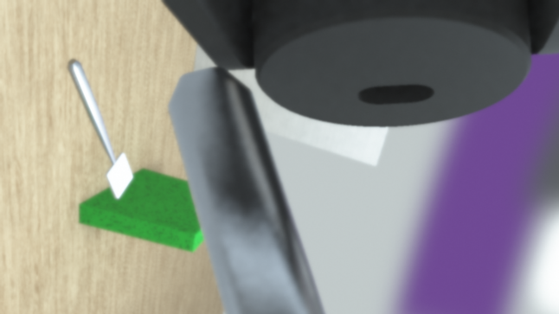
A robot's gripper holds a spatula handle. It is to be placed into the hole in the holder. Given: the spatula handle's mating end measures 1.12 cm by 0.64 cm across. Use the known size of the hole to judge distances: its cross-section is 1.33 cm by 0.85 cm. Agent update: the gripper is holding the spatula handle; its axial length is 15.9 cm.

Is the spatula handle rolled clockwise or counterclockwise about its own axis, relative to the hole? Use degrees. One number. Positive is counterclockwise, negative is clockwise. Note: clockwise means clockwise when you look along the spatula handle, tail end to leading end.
-8
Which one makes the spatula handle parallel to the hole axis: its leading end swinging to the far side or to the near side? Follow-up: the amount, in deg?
near side, 13 degrees
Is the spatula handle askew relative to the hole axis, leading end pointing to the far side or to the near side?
far side
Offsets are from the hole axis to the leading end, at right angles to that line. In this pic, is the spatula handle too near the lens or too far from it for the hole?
Too near
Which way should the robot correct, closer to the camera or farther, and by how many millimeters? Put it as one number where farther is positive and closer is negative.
+8 mm
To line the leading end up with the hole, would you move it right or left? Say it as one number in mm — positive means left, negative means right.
-29
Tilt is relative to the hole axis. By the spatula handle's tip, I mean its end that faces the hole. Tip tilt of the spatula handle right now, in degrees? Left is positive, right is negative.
+15°
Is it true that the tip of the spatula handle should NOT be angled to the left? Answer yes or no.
yes
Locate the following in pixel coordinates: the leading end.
(204, 78)
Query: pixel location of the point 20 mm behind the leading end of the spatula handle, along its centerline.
(244, 207)
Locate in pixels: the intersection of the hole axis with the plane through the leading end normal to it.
(396, 101)
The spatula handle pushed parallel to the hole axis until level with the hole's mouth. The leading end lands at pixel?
(204, 70)
